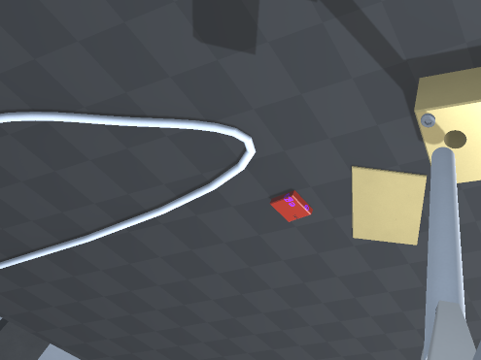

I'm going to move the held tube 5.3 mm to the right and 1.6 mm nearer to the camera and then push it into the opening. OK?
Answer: No. Swing the held tube's rear end 2 degrees to the left and 12 degrees further from the camera, pivoting on its tip. Then make that move, and slide it straight in.

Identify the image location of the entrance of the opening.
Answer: [455, 139]

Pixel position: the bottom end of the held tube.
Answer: [443, 157]

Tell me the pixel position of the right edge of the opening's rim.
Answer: [466, 140]

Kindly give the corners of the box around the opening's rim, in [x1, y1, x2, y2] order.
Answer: [443, 130, 466, 148]

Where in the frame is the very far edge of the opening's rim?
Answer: [454, 148]

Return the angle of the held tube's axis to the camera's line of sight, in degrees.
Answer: 27

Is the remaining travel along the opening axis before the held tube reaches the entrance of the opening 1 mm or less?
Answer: No

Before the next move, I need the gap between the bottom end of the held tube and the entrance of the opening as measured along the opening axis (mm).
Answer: 12.3

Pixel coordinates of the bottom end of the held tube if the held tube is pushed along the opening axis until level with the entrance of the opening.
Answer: [444, 141]

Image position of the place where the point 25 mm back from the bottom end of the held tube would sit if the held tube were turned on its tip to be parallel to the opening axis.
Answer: [440, 194]

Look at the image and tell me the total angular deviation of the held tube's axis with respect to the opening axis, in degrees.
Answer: 12
